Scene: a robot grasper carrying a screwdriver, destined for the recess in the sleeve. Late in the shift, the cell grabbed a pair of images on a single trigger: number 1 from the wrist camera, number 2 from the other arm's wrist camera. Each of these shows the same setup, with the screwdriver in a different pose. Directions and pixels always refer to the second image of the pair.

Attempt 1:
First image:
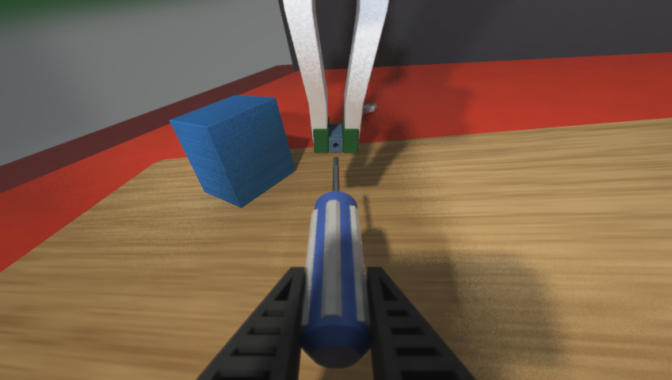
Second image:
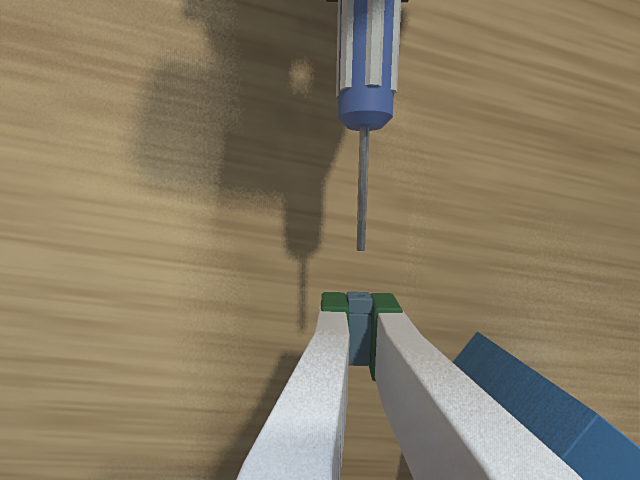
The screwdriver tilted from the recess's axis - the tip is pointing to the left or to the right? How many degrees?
0°

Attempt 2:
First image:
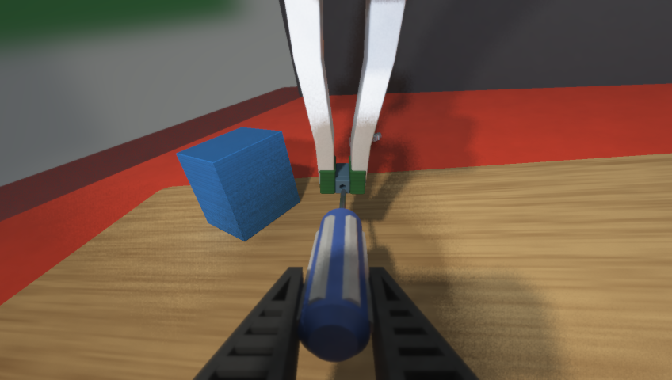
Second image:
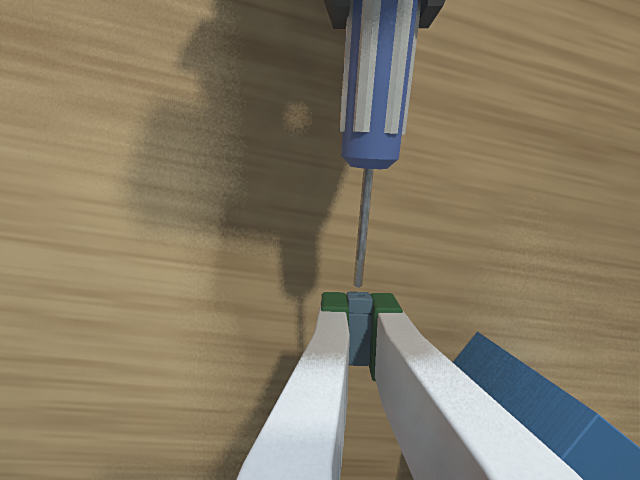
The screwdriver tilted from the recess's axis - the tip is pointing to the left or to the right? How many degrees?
3° left

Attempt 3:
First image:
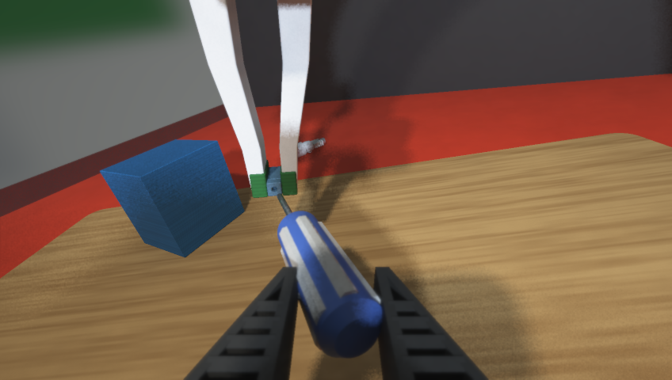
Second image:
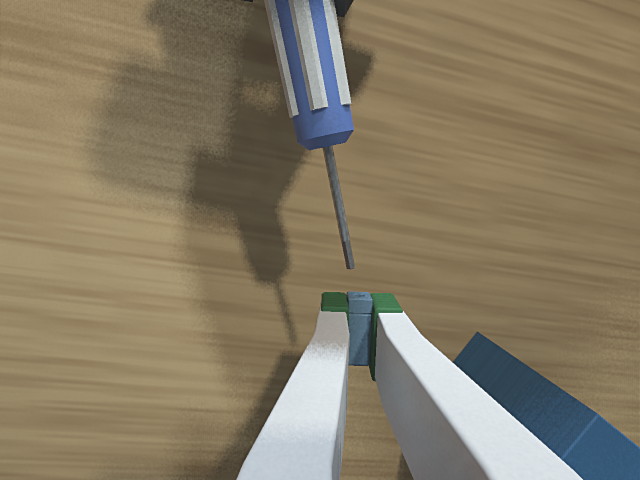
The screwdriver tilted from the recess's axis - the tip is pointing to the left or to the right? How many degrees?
12° right
